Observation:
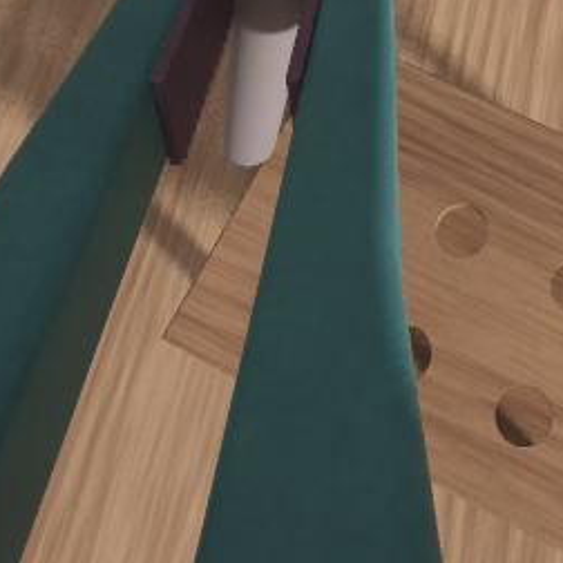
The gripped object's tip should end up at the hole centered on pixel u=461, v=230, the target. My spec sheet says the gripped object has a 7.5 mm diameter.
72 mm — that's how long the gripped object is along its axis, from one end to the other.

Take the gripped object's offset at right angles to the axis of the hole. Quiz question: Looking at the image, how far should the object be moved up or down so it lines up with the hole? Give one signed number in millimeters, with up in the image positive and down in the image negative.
-11.6 mm

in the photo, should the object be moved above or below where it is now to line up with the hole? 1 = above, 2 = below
2

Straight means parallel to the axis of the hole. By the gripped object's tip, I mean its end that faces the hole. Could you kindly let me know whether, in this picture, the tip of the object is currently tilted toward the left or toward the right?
The tip is tilted toward the left.

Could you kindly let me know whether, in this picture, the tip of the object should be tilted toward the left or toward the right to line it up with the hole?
The tip should be tilted toward the right.

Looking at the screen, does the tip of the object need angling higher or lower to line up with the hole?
Higher

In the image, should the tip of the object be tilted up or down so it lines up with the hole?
up

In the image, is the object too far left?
Yes
